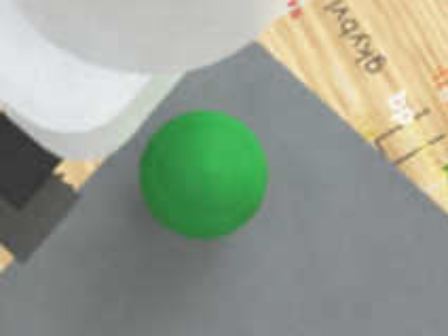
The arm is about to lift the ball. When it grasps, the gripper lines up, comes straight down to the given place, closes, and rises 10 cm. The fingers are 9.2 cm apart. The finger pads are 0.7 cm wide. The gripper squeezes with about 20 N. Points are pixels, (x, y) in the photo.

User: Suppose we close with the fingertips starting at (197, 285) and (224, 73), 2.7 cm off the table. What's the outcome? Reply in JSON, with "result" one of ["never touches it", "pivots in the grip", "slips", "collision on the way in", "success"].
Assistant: {"result": "success"}
